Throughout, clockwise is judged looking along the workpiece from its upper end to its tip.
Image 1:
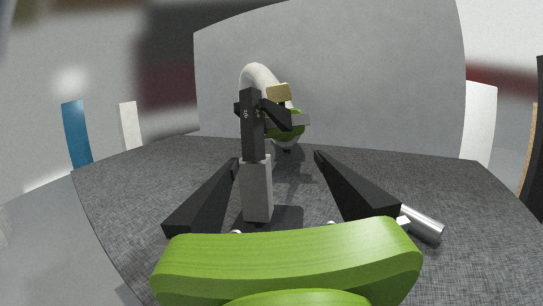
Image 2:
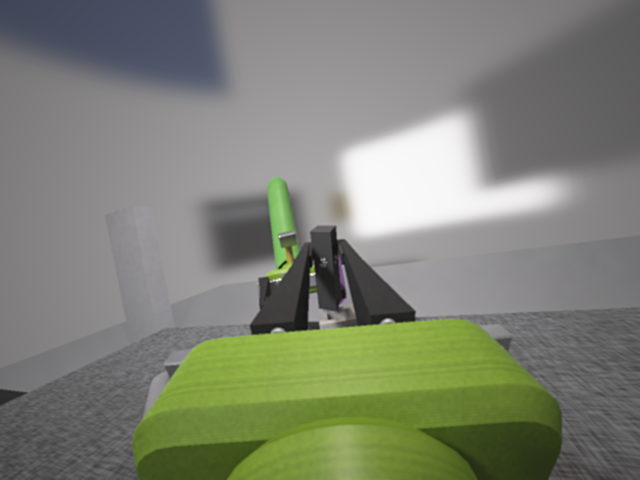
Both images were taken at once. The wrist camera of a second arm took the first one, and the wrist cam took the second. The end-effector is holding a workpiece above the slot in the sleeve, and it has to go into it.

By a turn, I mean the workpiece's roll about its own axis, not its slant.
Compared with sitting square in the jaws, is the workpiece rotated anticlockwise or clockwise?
clockwise

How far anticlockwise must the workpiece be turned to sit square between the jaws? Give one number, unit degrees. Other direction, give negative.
20
